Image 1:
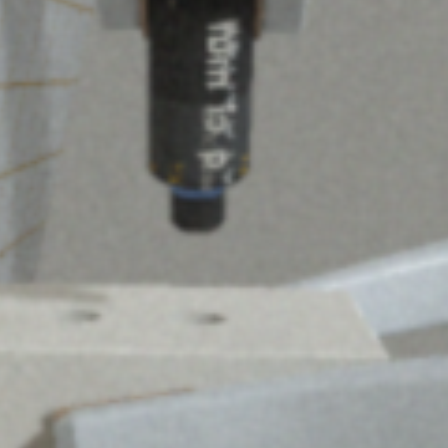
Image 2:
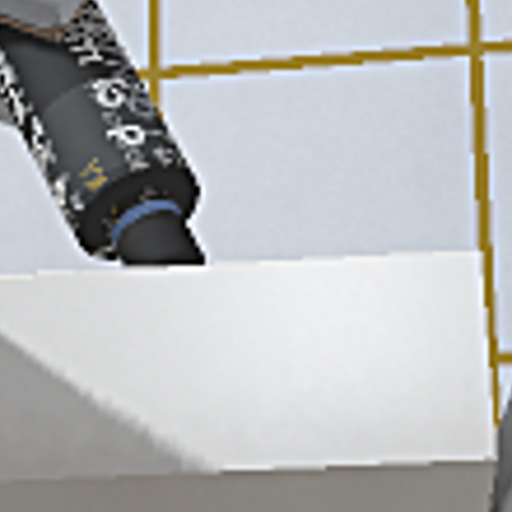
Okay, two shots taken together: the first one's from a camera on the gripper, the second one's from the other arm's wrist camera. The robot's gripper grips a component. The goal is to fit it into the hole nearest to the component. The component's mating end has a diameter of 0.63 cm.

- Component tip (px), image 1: (197, 219)
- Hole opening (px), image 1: (196, 318)
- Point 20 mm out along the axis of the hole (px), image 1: (199, 143)
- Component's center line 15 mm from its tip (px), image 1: (199, 100)
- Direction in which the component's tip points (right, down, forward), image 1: [-0.02, 0.92, 0.39]
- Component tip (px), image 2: (172, 277)
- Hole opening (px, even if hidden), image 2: (213, 400)
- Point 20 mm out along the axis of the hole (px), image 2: (213, 190)
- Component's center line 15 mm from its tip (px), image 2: (101, 145)
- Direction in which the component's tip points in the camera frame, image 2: [0.43, 0.82, -0.38]
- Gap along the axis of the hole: 11.7 mm
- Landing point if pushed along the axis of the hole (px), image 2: (171, 402)
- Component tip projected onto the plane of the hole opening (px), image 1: (195, 324)

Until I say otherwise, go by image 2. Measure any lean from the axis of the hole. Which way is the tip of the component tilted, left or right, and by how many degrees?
Right, 24 degrees

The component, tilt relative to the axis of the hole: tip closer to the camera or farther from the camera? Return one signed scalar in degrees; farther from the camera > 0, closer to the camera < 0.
-3

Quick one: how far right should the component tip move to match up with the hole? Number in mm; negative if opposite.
3.3

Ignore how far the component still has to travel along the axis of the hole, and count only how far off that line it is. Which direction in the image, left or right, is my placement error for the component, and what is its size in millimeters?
Left, 3.3 mm

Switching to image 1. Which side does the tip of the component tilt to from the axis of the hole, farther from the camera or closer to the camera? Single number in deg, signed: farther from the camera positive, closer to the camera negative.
25

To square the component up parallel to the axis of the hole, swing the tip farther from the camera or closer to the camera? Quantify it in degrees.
25° closer
